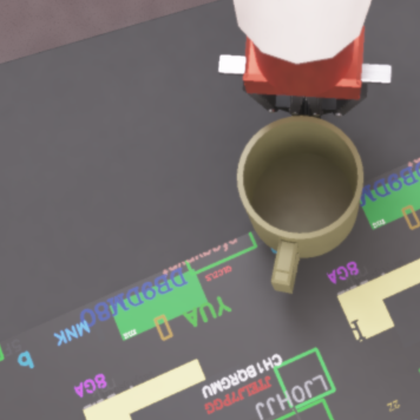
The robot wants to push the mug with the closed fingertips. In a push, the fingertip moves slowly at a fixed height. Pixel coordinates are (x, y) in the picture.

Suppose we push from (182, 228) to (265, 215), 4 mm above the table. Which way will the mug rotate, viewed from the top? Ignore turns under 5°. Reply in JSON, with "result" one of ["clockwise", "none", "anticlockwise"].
{"result": "none"}
